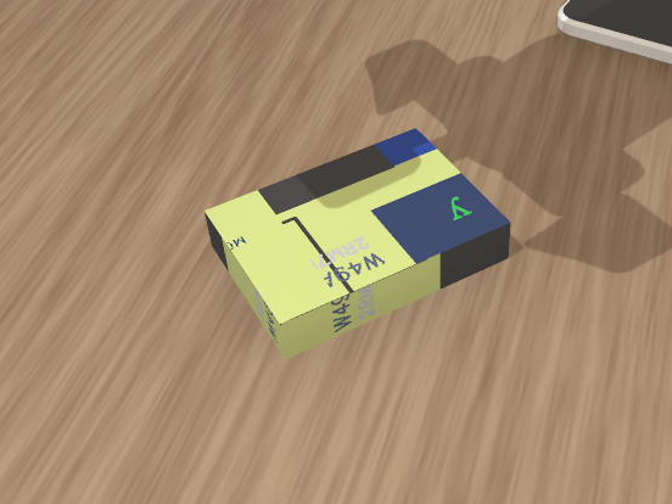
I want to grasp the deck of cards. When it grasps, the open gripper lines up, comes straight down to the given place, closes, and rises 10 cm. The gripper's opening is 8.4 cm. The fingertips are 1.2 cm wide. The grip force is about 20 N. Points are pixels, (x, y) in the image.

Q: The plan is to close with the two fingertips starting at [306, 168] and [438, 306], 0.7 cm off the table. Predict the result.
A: It's held firmly, and lifts cleanly.
